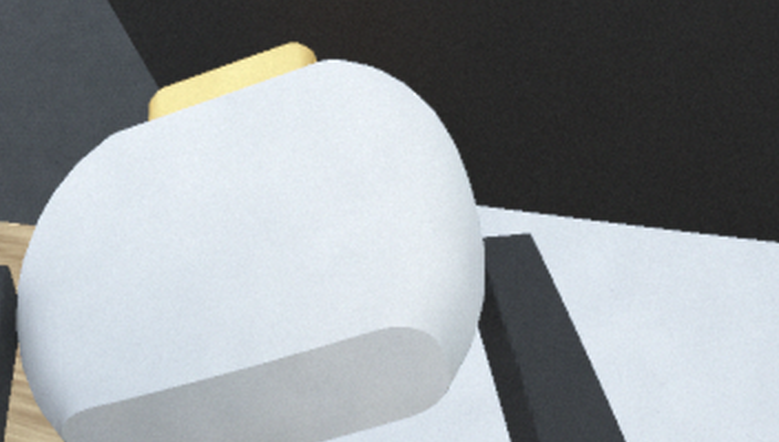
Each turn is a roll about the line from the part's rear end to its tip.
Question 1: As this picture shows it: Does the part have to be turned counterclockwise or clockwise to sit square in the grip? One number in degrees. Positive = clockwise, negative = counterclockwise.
19

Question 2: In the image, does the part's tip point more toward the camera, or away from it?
Away

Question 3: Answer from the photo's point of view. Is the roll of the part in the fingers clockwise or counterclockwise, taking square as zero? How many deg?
Counterclockwise, 19°

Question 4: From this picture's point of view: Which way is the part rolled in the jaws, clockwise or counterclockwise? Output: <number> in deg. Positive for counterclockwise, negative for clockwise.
19

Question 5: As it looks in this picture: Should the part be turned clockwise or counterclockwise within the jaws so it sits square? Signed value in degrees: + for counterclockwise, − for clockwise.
-19
